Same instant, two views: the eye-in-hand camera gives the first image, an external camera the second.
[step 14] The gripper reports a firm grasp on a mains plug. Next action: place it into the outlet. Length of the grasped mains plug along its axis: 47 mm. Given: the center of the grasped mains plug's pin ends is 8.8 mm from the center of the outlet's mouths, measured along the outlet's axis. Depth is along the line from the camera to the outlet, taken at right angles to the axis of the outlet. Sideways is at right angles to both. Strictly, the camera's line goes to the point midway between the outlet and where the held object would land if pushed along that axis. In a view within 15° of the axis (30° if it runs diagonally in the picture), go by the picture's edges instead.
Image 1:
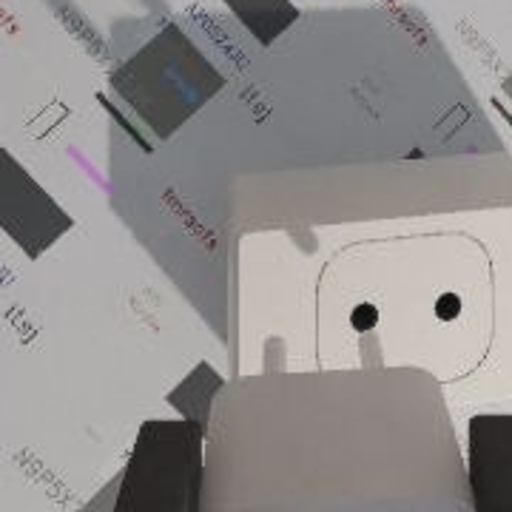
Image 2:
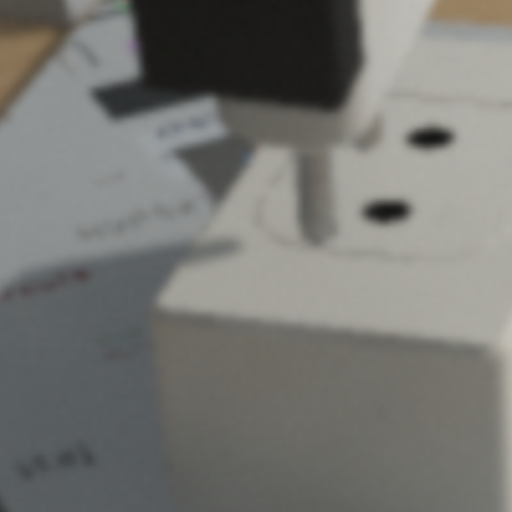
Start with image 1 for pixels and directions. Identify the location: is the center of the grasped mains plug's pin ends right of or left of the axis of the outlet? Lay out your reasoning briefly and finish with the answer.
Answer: Leading end at (321, 341), outlet at (406, 312)
Gap along the axis ≈ 8.8 mm
Pushed straight in, it lands at (314, 315)
Its miss has a component of 87.8 px left
Scale that way ≈ 4.76 px/mm
Offset = 87.8 / 4.76 = 18.4 mm
Answer: left

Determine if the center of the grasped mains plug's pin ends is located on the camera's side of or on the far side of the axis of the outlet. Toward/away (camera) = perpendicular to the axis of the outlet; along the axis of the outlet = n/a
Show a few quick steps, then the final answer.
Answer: Image 1: leading end at (321, 341), outlet at (406, 312)
Image 2: leading end at (342, 188), outlet at (408, 173)
Let g be the gap along the axis, d the offset away from image 1's camera, and s the offset to the right in image 1
s ≈ -18.4 mm
In image 1 it looks -3.6 mm out along the axis: 0.56 g + 0.83 d + 0.07 s = -3.6
In image 2 it looks -1.2 mm out along the axis: 0.88 g + 0.02 d + 0.47 s = -1.2
Solving: g = 8.7 mm, d = -8.6 mm
Answer: camera's side

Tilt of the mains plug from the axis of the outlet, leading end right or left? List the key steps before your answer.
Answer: Leading end at (321, 341)
30 mm back along its center line: (332, 469)
If it were straight, that would be at (353, 458)
The difference has a component of 23.9 px left
At about 6.52 px/mm, that's 23.9 / 6.52 = 3.7 mm
Its back end leans asin(3.7 / 30) = 7° that way, so its leading end points right
Answer: right

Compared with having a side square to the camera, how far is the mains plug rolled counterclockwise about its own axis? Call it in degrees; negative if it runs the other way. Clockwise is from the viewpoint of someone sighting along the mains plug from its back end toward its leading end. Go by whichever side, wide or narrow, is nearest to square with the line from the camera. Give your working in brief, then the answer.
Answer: Across its leading end, its midline runs from (264, 344) to (378, 338)
Square to the camera, that would run from (264, 349) to (378, 333)
So it's rolled about 5° clockwise
Answer: -5

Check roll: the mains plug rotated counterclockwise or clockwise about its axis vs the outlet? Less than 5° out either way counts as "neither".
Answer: neither
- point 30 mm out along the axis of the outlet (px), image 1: (453, 411)
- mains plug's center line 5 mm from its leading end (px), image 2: (340, 152)
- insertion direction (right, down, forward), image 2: [0.07, 0.80, 0.59]
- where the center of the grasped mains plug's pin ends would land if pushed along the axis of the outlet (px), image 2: (346, 254)
